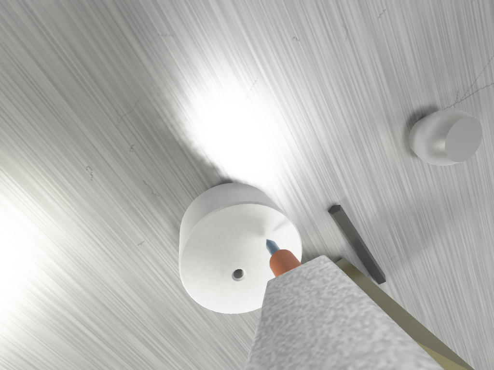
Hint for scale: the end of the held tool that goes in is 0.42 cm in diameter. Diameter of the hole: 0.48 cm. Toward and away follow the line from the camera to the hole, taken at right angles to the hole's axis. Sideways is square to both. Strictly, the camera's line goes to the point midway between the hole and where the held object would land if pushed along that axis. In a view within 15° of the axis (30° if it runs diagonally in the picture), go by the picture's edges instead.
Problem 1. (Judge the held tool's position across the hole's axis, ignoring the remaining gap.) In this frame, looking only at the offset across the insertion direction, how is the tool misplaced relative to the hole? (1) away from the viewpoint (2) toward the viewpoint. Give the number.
2
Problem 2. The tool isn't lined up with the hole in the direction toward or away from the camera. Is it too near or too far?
Too near
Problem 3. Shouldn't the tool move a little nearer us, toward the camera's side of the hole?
No
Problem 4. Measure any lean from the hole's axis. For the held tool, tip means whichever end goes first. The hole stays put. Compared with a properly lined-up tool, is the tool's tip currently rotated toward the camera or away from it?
The tip is rotated 7° away from the camera.
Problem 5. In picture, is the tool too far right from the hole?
Yes
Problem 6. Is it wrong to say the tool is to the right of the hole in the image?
No
